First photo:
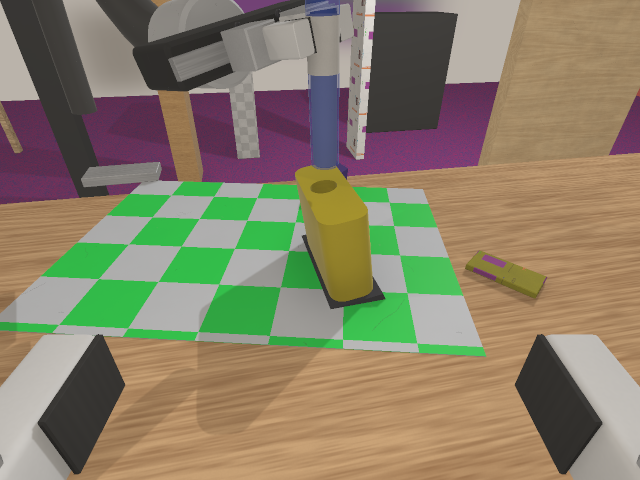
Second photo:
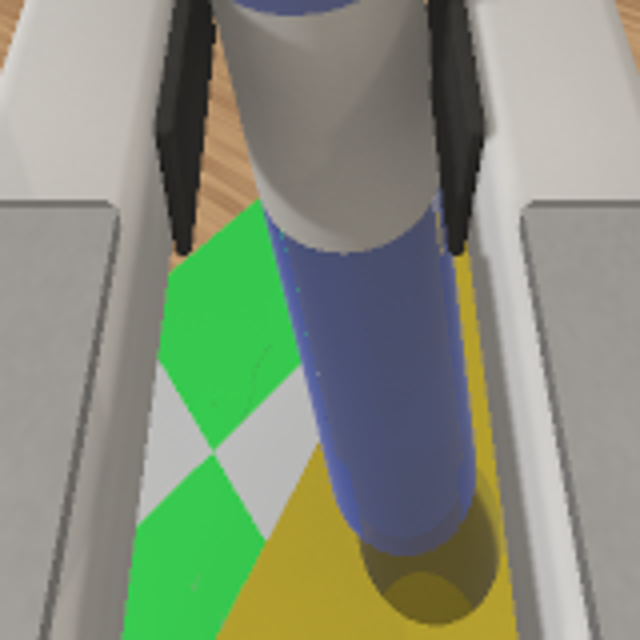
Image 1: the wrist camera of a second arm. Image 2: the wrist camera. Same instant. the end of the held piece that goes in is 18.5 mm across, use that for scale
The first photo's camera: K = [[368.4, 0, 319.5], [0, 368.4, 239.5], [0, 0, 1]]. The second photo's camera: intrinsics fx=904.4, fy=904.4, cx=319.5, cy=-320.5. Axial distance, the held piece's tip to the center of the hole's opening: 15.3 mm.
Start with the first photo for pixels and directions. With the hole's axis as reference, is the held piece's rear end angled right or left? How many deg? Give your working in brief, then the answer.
Tip at (325, 164)
50 mm back along its center line: (323, 87)
If it were straight, that would be at (314, 88)
The difference has a component of 9.3 px right
At about 1.67 px/mm, that's 9.3 / 1.67 = 5.6 mm
Its rear end leans asin(5.6 / 50) = 6° that way, so its tip points left
Answer: right, 6 degrees
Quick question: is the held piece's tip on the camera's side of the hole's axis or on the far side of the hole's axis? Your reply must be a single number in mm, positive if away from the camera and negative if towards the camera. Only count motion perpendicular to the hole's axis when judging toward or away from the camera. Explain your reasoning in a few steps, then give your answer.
The first photo: tip at (325, 164), hole at (323, 186)
The second photo: tip at (403, 464), hole at (429, 524)
Let g be the gap along the axis, d the offset away from the first photo's camera, and s the offset to the right in the first photo
s ≈ 3.2 mm
In the first photo it looks 14.2 mm out along the axis: 0.89 g + 0.46 d = 14.2
In the second photo it looks 5.2 mm out along the axis: 0.29 g - 0.76 d + 0.58 s = 5.2
Solving: g = 15.2 mm, d = 1.4 mm
Answer: 1.4
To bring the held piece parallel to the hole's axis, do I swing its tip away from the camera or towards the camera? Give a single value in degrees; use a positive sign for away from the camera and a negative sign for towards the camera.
0
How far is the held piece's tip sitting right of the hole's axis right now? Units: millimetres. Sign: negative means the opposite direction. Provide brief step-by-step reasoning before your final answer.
Tip at (325, 164), hole at (323, 186)
Gap along the axis ≈ 15.3 mm
Pushed straight in, it lands at (327, 184)
Its miss has a component of 4.5 px right
Scale that way ≈ 1.43 px/mm
Offset = 4.5 / 1.43 = 3.1 mm
Answer: 3.1
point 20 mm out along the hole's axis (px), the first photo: (319, 160)
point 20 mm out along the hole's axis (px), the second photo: (430, 460)
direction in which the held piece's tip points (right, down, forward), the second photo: [0.13, 0.89, 0.43]
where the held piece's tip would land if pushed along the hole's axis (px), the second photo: (403, 513)
